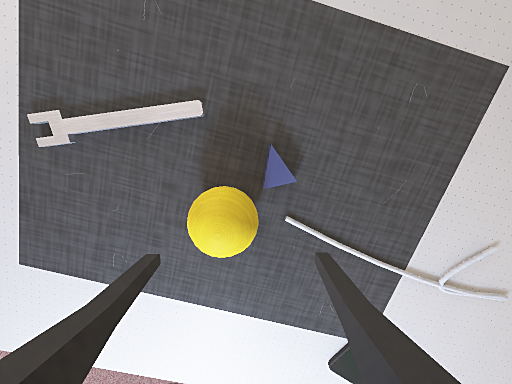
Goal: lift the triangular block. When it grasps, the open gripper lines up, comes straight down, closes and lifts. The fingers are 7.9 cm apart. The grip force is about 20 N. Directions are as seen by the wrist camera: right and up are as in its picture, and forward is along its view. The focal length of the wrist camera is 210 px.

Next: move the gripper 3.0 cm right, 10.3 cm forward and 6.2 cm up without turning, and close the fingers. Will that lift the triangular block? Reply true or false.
false

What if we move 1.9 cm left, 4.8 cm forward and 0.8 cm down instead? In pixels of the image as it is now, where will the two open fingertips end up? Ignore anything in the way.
(164, 248) and (270, 247)

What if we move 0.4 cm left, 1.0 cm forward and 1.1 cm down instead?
(161, 271) and (303, 270)

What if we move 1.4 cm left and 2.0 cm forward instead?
(152, 247) and (282, 246)

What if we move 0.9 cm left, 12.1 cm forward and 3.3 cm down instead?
(202, 253) and (275, 253)

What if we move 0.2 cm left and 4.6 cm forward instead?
(186, 238) and (294, 237)

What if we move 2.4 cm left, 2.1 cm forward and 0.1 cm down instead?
(136, 248) and (266, 247)

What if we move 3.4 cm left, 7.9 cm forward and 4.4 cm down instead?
(162, 279) and (251, 278)
